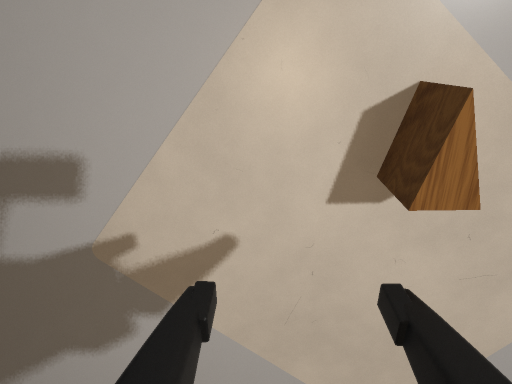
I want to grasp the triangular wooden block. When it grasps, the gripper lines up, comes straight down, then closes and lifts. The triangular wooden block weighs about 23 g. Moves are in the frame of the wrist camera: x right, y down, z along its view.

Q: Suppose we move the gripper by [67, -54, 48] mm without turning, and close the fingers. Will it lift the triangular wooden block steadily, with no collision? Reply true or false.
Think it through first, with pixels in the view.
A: Open fingertips: [366, 150] and [478, 149]
Their height above the table: 26 mm
Way in: clear.
The fingers overlap it by 19 mm from their tips.
Width at the pads: 19 mm
Once gripped, the pads press on it about 15° from head-on.
Weight: about 23 g
Center of mass: [428, 158], 5 mm horizontally from the middle of where it's gripped
The pads can hold that.
Answer: true

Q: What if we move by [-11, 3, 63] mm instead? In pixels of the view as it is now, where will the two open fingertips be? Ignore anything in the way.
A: [210, 260] and [309, 261]

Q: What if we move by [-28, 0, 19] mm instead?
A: [152, 276] and [287, 277]

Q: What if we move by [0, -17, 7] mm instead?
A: [219, 237] and [370, 238]

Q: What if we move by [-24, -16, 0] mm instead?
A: [143, 243] and [304, 244]

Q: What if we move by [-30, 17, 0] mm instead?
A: [126, 341] and [287, 345]

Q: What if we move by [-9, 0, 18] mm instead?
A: [198, 277] and [335, 278]
